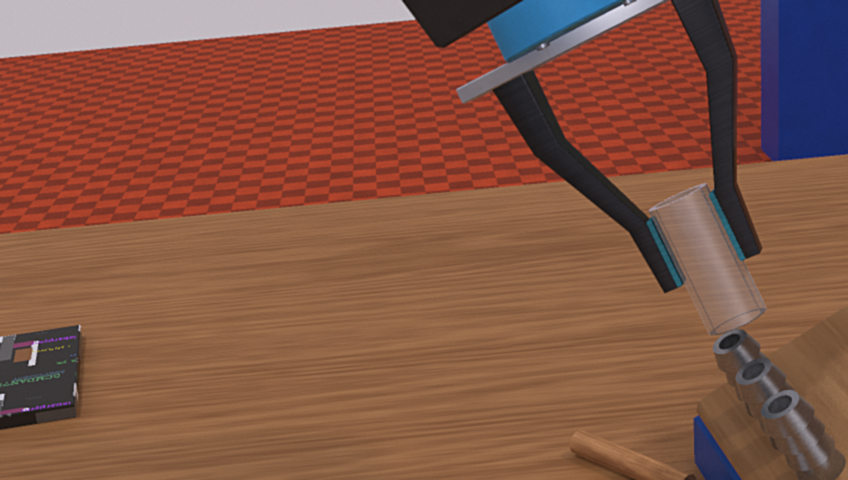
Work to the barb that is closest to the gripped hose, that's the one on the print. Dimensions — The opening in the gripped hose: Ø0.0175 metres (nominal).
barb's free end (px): (729, 341)
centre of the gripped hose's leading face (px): (737, 321)
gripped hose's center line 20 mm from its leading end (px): (713, 271)
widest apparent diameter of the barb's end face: 38 px
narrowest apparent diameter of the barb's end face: 19 px
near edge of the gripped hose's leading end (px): (742, 326)
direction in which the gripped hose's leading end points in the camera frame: [0.44, 0.90, 0.04]
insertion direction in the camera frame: [0.55, 0.77, 0.33]
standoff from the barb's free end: 6 mm
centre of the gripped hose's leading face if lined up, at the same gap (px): (721, 328)
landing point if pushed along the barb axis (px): (746, 334)
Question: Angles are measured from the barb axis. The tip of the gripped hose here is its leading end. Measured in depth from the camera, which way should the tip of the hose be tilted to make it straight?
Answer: Away from the camera
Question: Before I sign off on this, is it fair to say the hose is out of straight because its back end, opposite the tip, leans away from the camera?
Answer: Yes
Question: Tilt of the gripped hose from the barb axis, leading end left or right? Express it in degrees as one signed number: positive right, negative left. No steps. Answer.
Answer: -7
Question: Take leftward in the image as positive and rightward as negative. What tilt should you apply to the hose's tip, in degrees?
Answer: -7°
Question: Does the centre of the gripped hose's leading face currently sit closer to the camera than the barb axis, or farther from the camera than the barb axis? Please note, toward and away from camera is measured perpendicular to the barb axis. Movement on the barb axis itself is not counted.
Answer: closer
